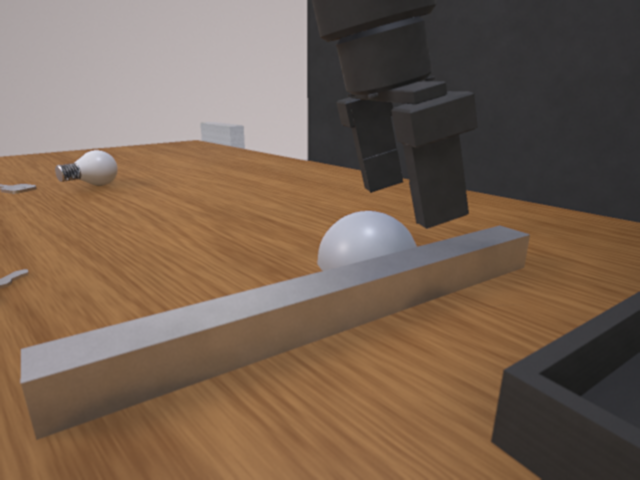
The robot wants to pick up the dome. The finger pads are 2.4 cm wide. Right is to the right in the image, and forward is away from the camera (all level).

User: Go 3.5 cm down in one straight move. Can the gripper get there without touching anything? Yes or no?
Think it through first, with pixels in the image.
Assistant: Path of the gripper's tip: (409, 200) to (404, 256)
Height above the table: 3.7 cm to 0.1 cm
After 1.3 cm, a finger hits the solid steel bar at (414, 247).
Answer: No
